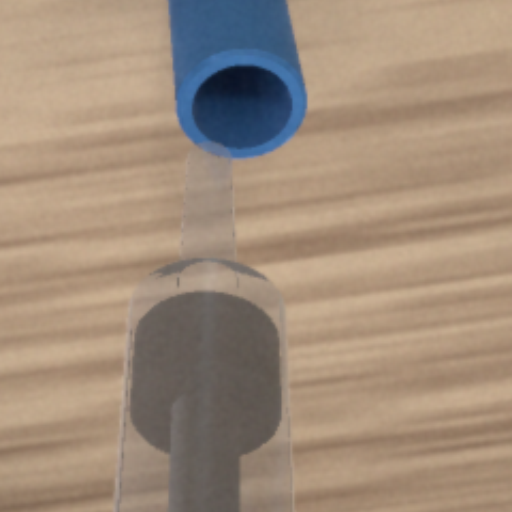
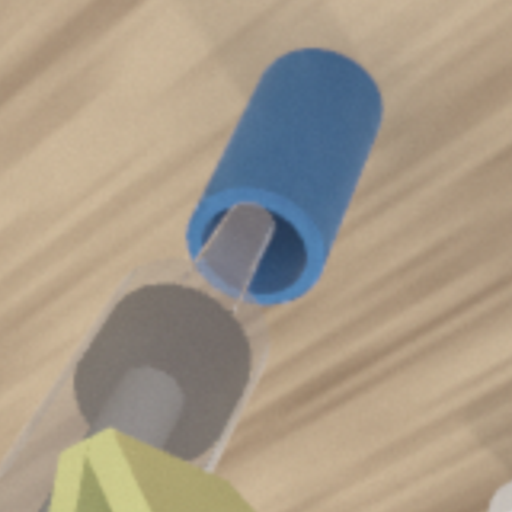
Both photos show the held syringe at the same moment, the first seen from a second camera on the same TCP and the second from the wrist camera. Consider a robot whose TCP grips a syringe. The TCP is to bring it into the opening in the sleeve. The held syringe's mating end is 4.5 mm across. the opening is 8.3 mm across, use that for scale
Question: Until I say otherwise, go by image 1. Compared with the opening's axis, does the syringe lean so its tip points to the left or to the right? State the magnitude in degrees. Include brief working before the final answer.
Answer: Tip at [209, 158]
20 mm back along its center line: [206, 350]
If it were straight, that would be at [227, 328]
The difference has a component of 23.7 px to the left
At about 14.3 px/mm, that's 23.7 / 14.3 = 1.7 mm
Its back end leans asin(1.7 / 20) = 5° that way, so its tip points to the right
Answer: Right, 5°

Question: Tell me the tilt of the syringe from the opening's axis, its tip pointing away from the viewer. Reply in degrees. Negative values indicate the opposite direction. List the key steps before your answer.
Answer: Tip at [209, 158]
20 mm back along its center line: [206, 350]
If it were straight, that would be at [227, 328]
The difference has a component of 20.8 px away from the viewer
At about 10.94 px/mm, that's 20.8 / 10.94 = 1.9 mm
Its back end leans asin(1.9 / 20) = 5° that way, so its tip points toward the viewer
Answer: -5

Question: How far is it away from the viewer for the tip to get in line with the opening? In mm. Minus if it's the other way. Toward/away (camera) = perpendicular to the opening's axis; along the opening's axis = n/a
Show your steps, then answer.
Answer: Image 1: tip at [209, 158], opening at [242, 107]
Image 2: tip at [250, 223], opening at [253, 250]
Let g be the gap along the axis, d the offset away from image 1's camera, and s the offset to the right in image 1
s ≈ -3.2 mm
In image 1 it looks 3.7 mm out along the axis: 0.56 g + 0.83 d + 0.02 s = 3.7
In image 2 it looks -1.7 mm out along the axis: 0.61 g - 0.37 d + 0.7 s = -1.7
Solving: g = 2.6 mm, d = 2.8 mm
Answer: -2.8

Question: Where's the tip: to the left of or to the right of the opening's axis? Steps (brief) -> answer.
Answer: Tip at [209, 158], opening at [242, 107]
Gap along the axis ≈ 2.5 mm
Pushed straight in, it lands at [207, 140]
Its miss has a component of 38.5 px to the left
Scale that way ≈ 12.11 px/mm
Offset = 38.5 / 12.11 = 3.2 mm
Answer: Left
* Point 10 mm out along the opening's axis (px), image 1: [252, 181]
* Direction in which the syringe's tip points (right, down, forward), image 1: [0.03, -0.54, 0.84]
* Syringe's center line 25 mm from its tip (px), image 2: [150, 395]
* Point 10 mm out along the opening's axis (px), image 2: [218, 327]
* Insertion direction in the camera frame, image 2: [0.37, -0.60, 0.71]
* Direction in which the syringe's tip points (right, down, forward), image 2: [0.38, -0.50, 0.78]
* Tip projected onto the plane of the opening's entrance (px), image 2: [258, 205]

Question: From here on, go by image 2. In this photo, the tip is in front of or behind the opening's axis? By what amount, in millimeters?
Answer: In front, 4.1 mm

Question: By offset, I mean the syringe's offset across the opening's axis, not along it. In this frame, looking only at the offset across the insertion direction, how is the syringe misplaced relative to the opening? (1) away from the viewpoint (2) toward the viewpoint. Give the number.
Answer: 2
